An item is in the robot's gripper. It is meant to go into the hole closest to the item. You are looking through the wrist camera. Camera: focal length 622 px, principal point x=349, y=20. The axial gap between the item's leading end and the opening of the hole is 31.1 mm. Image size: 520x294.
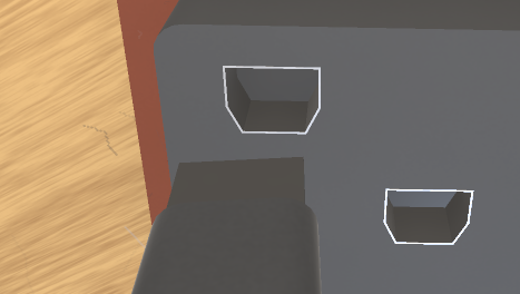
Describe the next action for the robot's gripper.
Tilt the item's tail end 4° to the left and 4° further from the camera, pivoting on its tip. Shift the item 1 mm to the right and 4 mm further from the camera. Then push it straight in.
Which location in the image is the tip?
x=245, y=199
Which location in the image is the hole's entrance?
x=272, y=100
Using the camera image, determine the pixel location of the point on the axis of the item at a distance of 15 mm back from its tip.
x=235, y=285
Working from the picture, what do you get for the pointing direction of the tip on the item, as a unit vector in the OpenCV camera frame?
[-0.08, -0.39, 0.92]
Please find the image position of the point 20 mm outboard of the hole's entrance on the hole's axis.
x=258, y=172
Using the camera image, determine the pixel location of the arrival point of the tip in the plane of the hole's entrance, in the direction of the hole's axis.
x=271, y=79
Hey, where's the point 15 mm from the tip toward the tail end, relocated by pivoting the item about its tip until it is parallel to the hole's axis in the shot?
x=225, y=290
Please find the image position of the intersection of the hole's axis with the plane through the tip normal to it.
x=248, y=224
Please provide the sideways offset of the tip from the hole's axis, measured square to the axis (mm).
5 mm
